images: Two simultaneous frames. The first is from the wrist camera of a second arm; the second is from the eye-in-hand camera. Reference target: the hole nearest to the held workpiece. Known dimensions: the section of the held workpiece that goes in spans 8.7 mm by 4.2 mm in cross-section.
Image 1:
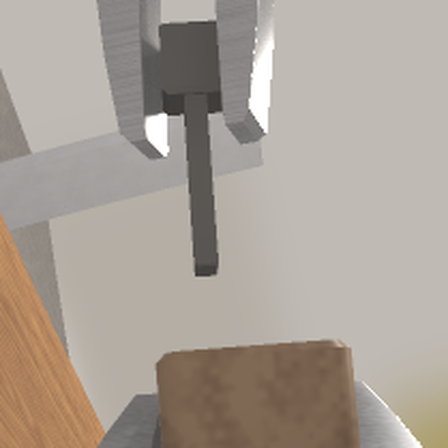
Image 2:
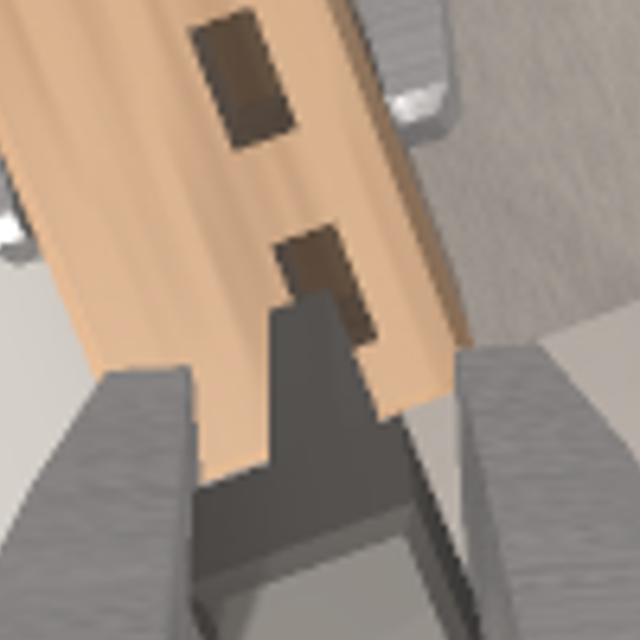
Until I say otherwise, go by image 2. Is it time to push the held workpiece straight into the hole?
No. Move the held workpiece 2 mm further from the camera. Then guide it straight in.
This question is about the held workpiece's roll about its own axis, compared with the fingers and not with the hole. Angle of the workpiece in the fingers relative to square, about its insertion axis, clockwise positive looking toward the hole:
-17°
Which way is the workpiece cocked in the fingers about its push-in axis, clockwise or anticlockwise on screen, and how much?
anticlockwise, 17°
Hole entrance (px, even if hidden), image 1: [215, 382]
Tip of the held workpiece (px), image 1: [206, 271]
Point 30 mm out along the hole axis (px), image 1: [202, 218]
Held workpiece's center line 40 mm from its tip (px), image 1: [192, 68]
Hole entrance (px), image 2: [325, 292]
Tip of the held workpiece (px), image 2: [322, 357]
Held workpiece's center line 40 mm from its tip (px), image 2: [338, 600]
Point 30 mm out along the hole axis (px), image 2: [335, 433]
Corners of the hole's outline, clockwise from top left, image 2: [270, 245], [334, 221], [379, 339], [316, 362]
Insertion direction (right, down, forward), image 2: [-0.07, -0.27, 0.96]
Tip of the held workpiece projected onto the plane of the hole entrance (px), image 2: [316, 271]
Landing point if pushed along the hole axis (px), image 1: [215, 381]
